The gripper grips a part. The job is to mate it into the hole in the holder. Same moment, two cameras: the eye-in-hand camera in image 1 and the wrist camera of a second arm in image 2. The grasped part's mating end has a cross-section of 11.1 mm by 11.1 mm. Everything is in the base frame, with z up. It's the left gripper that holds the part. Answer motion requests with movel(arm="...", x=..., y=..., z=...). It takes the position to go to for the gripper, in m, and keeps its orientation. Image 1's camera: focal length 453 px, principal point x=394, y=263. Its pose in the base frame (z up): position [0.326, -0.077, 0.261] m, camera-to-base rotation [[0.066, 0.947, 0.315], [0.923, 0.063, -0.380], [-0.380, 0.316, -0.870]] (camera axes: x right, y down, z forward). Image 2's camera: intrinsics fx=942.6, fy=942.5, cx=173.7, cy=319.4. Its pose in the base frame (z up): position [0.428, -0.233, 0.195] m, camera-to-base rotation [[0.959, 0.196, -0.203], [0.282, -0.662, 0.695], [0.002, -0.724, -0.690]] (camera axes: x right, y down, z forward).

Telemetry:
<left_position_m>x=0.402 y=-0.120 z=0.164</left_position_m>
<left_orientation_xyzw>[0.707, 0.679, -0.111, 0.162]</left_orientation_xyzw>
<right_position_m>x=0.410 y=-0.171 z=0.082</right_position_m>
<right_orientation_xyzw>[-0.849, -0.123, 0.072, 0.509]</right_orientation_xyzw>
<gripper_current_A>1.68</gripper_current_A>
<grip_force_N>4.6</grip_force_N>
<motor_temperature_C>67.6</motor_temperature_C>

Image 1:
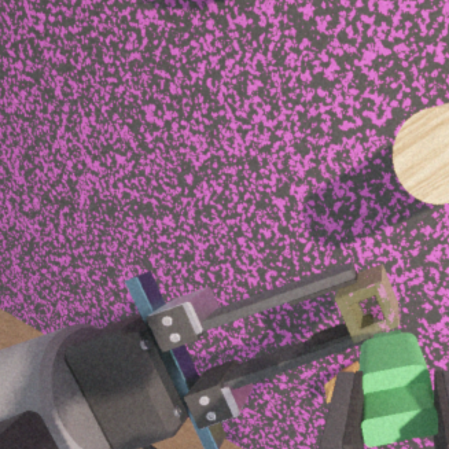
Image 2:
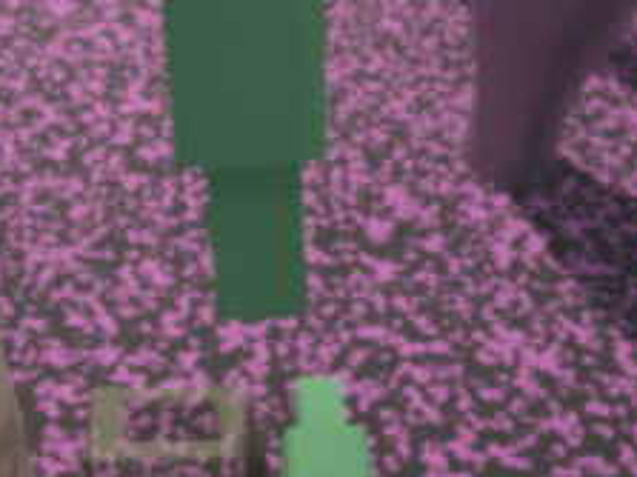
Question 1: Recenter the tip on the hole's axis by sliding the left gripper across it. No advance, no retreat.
movel(arm="left", x=0.392, y=-0.128, z=0.166)
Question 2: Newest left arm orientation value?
[0.707, 0.679, -0.111, 0.162]
